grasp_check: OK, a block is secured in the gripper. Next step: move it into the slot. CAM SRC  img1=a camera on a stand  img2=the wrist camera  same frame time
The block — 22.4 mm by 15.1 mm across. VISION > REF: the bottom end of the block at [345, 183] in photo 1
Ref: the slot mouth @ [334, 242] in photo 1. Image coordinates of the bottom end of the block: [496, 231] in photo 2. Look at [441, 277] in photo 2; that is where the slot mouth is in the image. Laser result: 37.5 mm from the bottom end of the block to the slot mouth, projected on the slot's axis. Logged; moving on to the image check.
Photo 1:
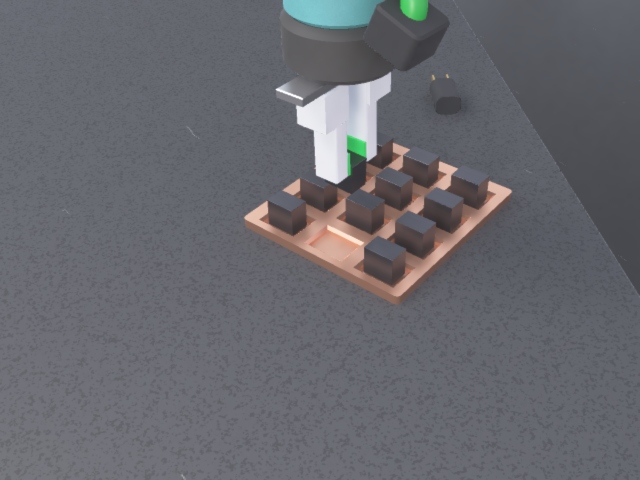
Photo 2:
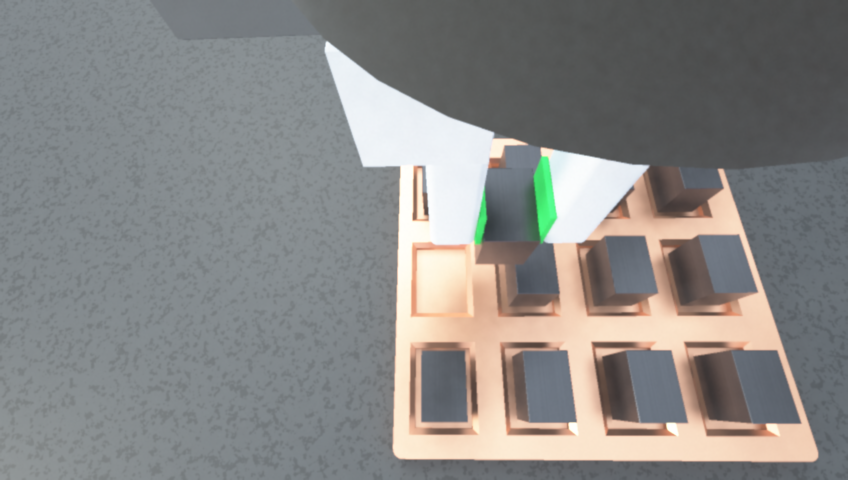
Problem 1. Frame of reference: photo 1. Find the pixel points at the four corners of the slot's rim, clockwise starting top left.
[308, 242], [327, 227], [360, 243], [340, 258]
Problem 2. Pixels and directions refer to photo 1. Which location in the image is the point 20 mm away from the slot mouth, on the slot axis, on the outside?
[333, 219]
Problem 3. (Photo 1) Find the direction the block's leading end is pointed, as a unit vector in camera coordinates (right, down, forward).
[-0.01, 0.78, 0.63]
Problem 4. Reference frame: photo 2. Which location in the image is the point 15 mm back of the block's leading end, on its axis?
[505, 212]
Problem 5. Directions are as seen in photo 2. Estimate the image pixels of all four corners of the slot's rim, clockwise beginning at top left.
[416, 246], [465, 245], [468, 311], [415, 312]
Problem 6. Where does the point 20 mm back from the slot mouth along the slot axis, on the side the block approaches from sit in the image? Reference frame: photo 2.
[441, 262]
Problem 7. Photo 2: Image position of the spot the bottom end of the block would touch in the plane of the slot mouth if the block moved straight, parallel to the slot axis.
[484, 267]
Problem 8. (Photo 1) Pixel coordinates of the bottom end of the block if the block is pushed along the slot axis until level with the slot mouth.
[345, 227]
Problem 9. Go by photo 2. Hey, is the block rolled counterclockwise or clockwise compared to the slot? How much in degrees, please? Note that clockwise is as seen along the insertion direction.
0 degrees
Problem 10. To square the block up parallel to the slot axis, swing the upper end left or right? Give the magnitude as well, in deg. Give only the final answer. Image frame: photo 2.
1 degree left
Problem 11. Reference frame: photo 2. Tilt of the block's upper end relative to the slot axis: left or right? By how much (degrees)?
1 degree right
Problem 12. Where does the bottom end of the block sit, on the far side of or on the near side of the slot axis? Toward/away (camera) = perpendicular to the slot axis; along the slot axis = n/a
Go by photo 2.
far side
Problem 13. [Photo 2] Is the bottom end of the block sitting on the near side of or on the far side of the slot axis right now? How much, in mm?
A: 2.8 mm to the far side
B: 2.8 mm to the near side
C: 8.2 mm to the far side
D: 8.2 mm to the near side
C
